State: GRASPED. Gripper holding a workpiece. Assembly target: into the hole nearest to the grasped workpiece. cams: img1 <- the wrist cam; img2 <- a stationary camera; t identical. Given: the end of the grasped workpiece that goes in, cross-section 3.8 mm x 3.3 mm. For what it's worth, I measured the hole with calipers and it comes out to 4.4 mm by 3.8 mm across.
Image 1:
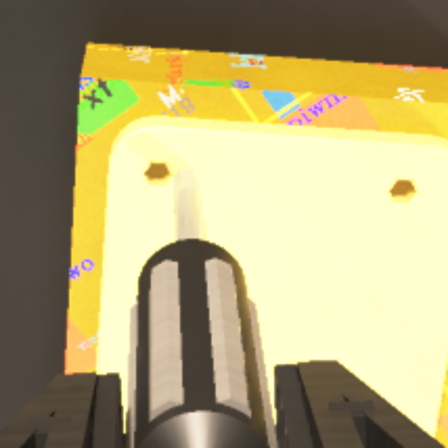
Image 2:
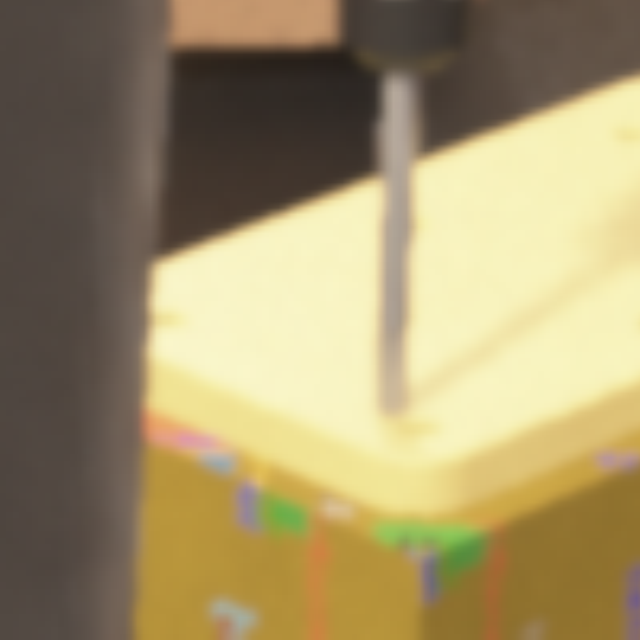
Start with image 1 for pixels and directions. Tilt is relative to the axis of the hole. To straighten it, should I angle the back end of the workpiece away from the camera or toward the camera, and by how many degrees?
Toward the camera, 2 degrees

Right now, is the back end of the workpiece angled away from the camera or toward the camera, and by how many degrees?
Away from the camera, 2 degrees

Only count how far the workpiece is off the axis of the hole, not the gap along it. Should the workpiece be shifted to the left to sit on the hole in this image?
Yes

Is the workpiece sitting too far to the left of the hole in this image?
No
